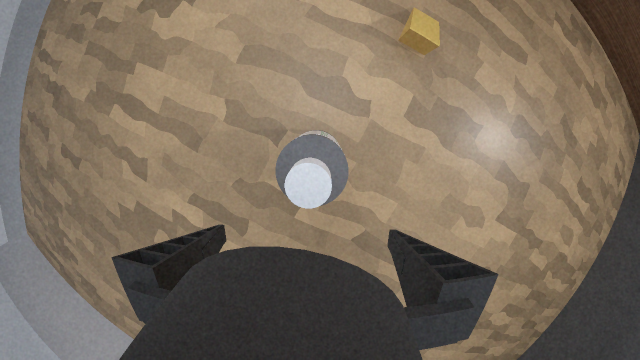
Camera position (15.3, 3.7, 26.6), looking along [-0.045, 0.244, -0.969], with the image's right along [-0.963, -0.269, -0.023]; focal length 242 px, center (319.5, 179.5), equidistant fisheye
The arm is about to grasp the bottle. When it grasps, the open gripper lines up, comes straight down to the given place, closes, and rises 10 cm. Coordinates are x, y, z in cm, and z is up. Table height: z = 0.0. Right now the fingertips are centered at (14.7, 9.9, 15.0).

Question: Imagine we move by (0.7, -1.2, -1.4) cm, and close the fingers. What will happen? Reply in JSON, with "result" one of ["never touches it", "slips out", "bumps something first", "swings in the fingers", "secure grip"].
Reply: {"result": "never touches it"}
